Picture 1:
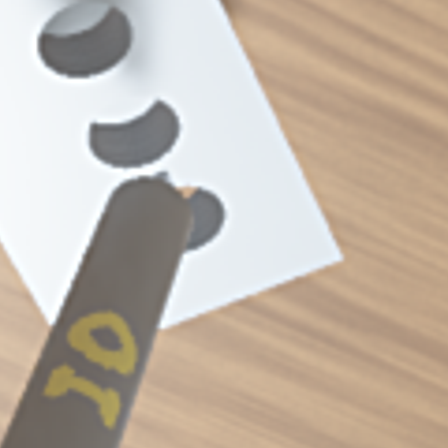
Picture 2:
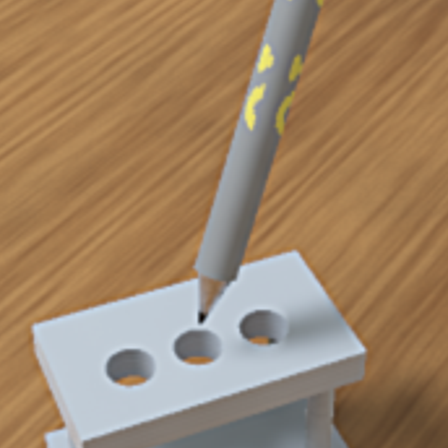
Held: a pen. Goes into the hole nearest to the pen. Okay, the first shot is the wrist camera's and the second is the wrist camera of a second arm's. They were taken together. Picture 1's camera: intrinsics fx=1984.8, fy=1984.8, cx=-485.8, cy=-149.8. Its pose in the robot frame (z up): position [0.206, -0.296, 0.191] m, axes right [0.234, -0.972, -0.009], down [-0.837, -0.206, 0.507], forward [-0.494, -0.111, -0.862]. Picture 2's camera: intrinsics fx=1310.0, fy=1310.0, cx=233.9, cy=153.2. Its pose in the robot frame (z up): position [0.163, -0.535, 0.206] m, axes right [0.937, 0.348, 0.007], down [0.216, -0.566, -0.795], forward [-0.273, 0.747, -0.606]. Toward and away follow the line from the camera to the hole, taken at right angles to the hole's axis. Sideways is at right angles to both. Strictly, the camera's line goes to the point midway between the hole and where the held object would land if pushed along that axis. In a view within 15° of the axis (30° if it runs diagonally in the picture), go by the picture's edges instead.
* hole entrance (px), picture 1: [133, 133]
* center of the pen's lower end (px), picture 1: [164, 174]
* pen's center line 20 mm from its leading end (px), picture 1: [130, 264]
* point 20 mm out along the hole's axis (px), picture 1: [192, 274]
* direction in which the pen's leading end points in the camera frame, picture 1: [0.43, -0.25, 0.87]
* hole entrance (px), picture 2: [198, 346]
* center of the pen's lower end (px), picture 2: [200, 323]
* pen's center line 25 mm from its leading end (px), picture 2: [240, 190]
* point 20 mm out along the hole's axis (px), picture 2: [197, 263]
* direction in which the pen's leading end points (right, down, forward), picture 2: [-0.28, 0.93, 0.22]
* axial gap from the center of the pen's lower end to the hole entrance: 6.9 mm
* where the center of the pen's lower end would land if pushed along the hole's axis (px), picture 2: [200, 351]
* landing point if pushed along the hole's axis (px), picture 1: [145, 128]
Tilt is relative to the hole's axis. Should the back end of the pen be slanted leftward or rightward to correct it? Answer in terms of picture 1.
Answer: It should be slanted rightward.
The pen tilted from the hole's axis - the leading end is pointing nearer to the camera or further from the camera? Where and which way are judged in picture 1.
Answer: further
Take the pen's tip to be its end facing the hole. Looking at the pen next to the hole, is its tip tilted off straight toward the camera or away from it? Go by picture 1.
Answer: Its tip is tilted off away from the camera.
